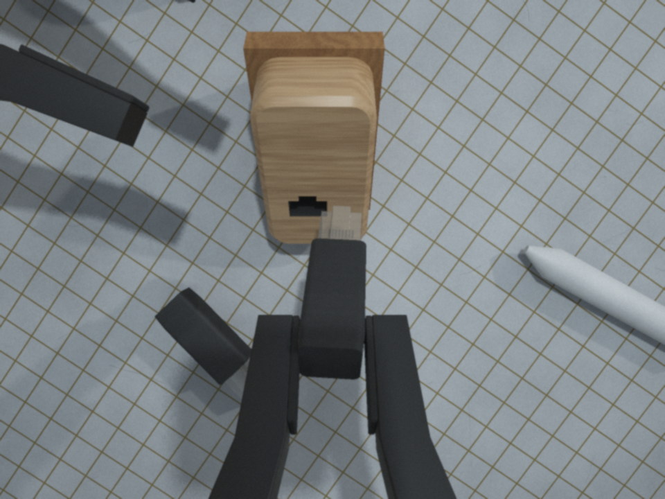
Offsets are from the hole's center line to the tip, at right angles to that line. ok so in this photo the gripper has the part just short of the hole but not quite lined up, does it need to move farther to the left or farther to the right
farther to the left
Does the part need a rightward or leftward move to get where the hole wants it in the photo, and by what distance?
Leftward, 10 mm
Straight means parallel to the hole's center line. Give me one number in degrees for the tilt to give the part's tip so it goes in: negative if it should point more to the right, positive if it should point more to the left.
+4.0°
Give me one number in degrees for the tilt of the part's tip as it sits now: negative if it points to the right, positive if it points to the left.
-4.0°
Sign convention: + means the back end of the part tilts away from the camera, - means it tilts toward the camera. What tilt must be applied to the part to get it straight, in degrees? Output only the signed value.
+9.2
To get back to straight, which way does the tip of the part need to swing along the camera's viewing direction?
Toward the camera
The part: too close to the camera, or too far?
Too close
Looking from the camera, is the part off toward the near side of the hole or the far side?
Near side
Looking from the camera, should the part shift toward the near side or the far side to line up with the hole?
Far side
